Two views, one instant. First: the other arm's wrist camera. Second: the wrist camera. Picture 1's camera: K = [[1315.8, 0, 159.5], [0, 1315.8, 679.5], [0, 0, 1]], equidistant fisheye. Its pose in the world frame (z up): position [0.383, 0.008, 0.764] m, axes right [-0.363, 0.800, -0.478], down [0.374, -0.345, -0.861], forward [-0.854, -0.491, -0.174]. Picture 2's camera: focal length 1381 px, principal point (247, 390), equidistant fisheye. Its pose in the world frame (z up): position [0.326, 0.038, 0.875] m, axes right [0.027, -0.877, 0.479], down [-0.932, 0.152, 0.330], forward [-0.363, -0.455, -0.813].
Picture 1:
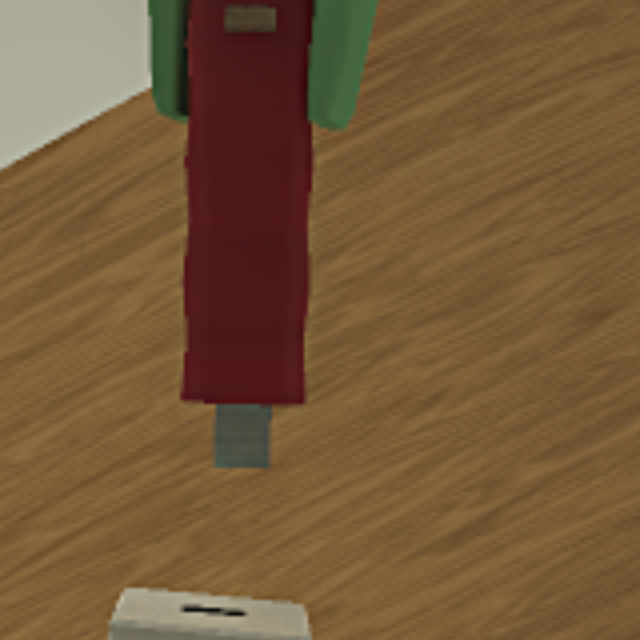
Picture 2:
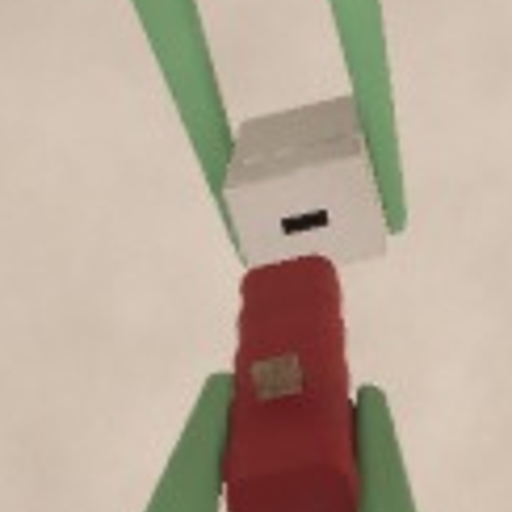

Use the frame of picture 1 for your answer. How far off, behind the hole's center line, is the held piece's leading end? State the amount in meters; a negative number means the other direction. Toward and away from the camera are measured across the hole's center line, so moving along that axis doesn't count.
0.0006
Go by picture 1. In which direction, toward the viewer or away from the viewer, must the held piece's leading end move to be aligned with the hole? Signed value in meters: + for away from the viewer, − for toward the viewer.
-0.0006
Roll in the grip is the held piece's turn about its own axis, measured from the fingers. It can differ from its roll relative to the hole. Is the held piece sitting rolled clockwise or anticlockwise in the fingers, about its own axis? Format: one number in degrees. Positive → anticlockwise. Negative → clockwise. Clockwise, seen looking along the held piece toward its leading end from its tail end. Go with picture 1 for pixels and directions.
18
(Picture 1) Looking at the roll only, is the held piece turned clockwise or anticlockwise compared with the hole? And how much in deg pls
2 degrees clockwise
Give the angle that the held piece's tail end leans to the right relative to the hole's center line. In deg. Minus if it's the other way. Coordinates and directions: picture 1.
-4
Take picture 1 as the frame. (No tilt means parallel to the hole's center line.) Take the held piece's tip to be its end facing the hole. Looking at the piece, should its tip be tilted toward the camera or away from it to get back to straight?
toward
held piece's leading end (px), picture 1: (241, 466)
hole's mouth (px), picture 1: (213, 610)
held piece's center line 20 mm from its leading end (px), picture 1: (248, 216)
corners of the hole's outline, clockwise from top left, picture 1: (183, 605), (243, 611), (243, 616), (182, 610)
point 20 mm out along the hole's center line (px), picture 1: (236, 365)
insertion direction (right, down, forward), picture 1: [-0.08, 0.96, 0.28]
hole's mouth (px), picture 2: (305, 222)
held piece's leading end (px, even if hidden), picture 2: (291, 274)
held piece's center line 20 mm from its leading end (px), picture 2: (291, 353)
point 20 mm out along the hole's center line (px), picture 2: (297, 300)
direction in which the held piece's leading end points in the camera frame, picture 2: [0.03, -0.43, 0.90]
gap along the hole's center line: 0.0119 m
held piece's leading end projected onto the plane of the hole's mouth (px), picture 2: (296, 229)
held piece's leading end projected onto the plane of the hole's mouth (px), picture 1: (227, 610)
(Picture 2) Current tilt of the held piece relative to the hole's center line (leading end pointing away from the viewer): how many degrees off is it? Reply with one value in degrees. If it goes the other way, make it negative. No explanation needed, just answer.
4
